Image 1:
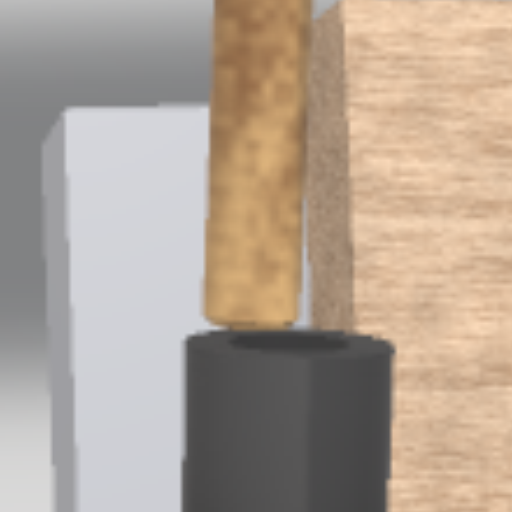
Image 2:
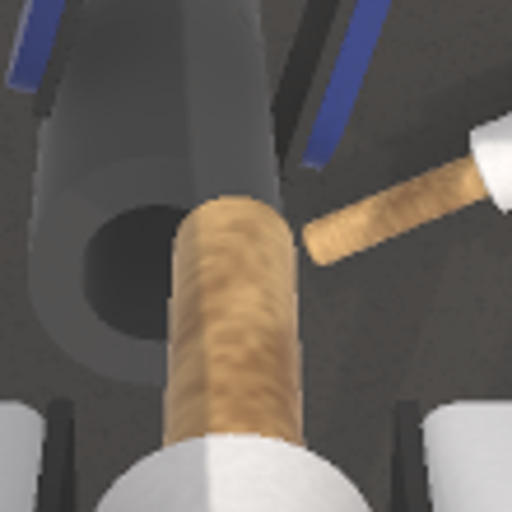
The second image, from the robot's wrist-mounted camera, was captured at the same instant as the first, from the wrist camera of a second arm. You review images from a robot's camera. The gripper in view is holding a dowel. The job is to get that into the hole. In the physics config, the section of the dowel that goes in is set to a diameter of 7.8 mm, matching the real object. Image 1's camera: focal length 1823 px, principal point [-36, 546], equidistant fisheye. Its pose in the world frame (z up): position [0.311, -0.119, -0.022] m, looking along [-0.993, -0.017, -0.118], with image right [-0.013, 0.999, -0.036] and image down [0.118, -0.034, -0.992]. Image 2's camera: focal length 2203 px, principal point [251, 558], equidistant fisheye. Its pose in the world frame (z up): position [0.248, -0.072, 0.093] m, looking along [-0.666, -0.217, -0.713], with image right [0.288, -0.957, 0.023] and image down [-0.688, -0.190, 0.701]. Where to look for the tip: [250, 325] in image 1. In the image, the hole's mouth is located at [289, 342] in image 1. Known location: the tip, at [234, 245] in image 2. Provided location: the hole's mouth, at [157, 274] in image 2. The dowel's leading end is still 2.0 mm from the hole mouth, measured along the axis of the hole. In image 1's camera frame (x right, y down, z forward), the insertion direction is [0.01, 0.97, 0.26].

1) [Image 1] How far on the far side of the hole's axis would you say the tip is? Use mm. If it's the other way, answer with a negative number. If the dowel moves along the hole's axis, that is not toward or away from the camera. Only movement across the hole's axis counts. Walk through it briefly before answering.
Image 1: tip at [250, 325], hole at [289, 342]
Image 2: tip at [234, 245], hole at [157, 274]
Let g be the gap along the axis, d the offset away from image 1's camera, and s the offset to the right in image 1
s ≈ -3.2 mm
In image 1 it looks 1.2 mm out along the axis: 0.99 g + 0.15 d = 1.2
In image 2 it looks -1.9 mm out along the axis: 0.48 g + 0.8 d - 0.36 s = -1.9
Solving: g = 2.0 mm, d = -5.0 mm
So: -5.0
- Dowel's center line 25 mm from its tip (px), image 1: [263, 10]
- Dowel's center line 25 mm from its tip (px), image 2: [233, 456]
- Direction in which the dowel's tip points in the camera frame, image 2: [-0.01, -0.59, 0.81]
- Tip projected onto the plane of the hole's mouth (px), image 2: [233, 230]
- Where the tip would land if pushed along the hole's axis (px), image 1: [250, 350]
